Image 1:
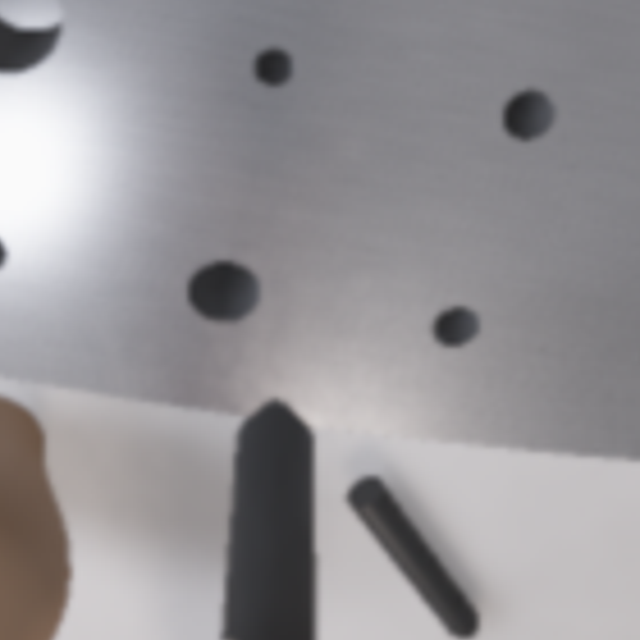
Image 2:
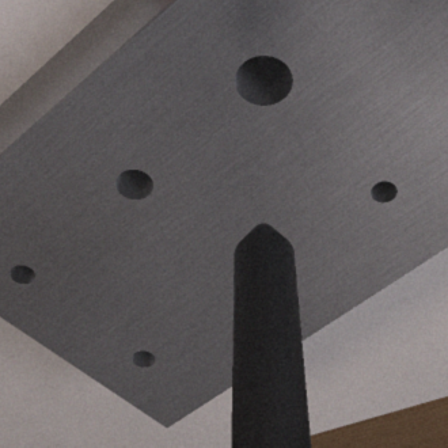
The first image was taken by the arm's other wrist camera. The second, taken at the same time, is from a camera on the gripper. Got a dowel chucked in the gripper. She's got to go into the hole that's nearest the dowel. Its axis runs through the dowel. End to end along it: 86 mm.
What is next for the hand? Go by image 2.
Swing the dowel's rear end 2 degrees to the far side, pivoting on its tip. Shift the dowel 11.5 mm to the near side. Then guide it straight in.

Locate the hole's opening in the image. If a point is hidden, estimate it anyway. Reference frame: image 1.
(224, 292)

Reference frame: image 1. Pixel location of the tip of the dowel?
(276, 409)

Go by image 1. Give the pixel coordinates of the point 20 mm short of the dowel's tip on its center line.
(273, 492)

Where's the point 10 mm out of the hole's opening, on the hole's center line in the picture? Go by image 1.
(223, 320)

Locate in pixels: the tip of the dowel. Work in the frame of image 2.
(263, 232)

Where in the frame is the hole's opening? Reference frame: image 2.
(263, 81)

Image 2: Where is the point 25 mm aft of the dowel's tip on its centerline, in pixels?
(266, 316)

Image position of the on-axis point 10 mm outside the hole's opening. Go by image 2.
(263, 101)

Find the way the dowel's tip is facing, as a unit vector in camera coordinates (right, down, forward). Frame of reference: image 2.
[-0.02, -0.43, 0.90]

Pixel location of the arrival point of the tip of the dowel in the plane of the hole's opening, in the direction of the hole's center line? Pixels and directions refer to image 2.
(263, 117)

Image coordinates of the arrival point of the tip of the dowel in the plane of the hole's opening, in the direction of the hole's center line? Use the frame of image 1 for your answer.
(269, 264)

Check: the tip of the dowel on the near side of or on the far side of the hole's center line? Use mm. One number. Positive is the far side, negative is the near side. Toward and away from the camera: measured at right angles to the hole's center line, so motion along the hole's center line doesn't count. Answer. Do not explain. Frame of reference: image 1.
-6.7
